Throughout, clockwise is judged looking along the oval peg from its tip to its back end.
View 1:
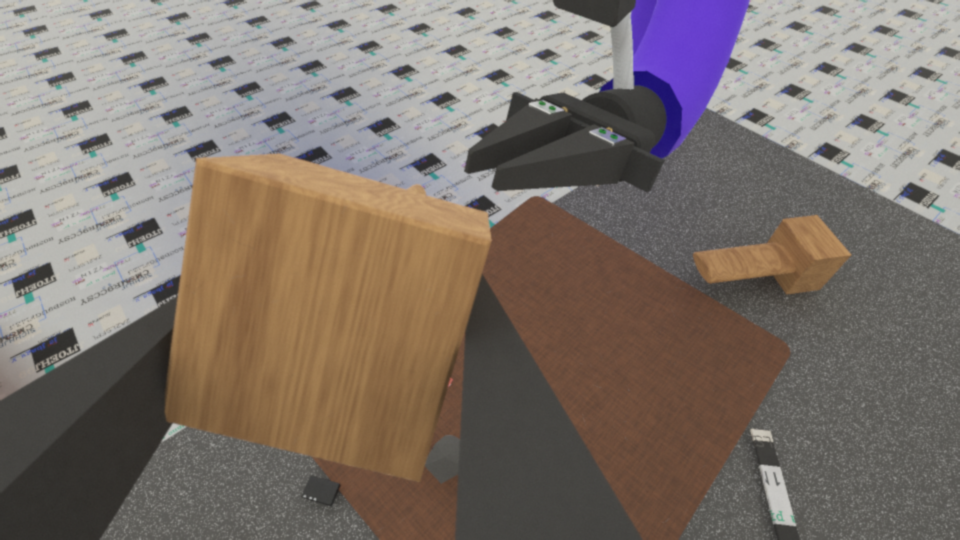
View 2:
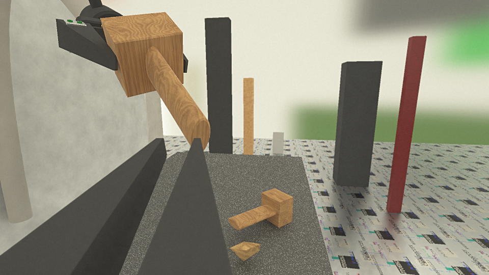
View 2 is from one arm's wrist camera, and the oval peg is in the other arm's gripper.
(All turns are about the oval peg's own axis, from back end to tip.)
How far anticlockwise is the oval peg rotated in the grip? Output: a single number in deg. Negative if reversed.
16

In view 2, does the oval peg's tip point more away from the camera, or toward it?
toward
